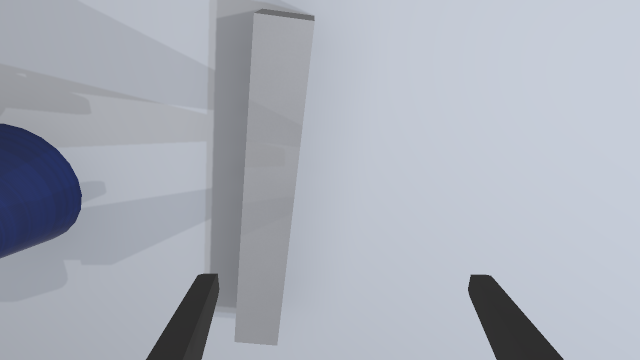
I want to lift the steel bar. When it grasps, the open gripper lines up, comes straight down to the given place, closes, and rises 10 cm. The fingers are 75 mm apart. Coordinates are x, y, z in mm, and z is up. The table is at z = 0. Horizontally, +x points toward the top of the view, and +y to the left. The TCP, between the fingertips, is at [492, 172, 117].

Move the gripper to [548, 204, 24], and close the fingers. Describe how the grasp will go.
It swings in the fingers, since they grip too far from its center of mass.

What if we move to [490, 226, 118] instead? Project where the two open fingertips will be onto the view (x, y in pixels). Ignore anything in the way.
[34, 292] and [289, 292]
